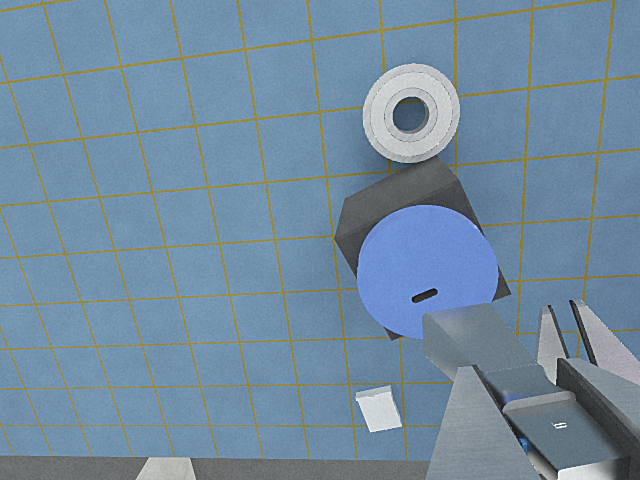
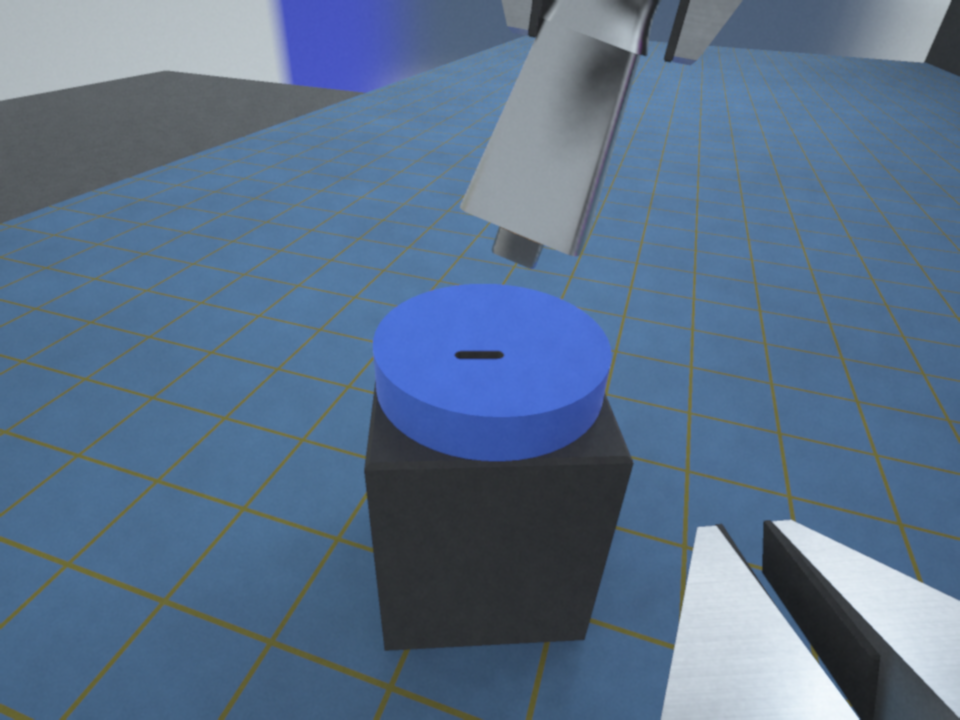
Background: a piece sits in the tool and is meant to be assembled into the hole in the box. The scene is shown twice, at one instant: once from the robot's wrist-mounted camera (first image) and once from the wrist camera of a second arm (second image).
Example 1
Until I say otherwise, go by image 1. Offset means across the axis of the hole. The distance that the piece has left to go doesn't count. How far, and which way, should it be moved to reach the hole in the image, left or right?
5 mm left
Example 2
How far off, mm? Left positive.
-5 mm
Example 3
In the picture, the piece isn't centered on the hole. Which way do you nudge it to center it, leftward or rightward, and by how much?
Leftward, 5 mm
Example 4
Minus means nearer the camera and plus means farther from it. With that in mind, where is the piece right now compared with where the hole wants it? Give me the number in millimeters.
-1 mm
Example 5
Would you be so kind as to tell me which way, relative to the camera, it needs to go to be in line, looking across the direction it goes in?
Away from the camera
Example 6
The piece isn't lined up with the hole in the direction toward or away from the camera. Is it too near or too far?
Too near
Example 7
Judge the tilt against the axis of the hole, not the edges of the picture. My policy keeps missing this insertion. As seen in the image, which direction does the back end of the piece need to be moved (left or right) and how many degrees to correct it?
Left, 14 degrees
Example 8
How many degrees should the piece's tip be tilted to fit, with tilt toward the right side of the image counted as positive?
14°
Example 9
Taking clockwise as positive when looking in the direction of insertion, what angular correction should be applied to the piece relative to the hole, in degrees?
-22°
